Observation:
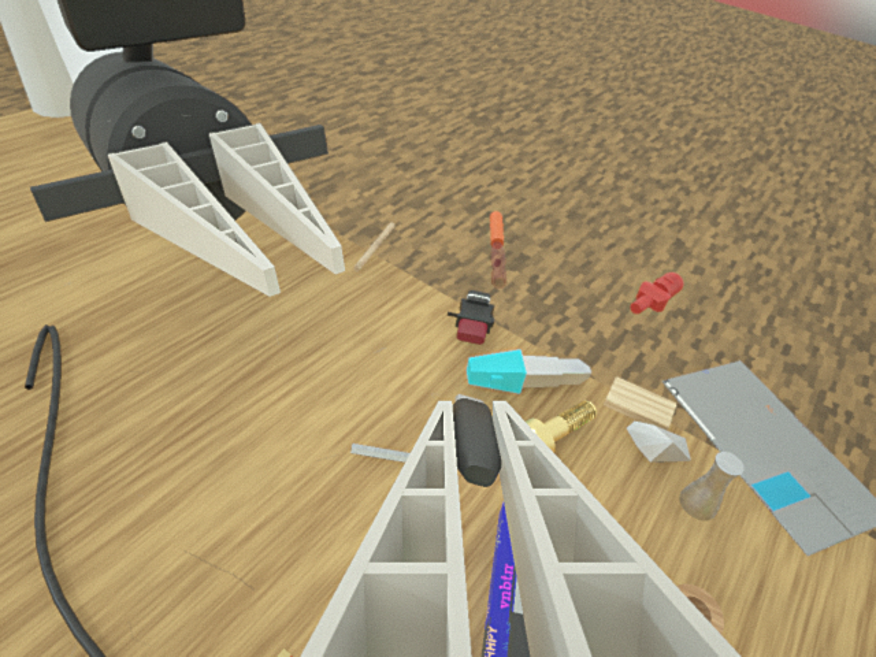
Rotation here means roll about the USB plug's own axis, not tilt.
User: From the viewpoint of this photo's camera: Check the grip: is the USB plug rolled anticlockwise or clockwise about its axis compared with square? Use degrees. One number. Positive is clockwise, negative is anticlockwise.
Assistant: +17
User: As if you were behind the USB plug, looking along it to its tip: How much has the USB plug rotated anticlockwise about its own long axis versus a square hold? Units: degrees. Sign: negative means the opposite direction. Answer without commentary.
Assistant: -17
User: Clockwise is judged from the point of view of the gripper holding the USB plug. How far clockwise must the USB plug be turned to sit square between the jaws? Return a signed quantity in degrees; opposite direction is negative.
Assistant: -17
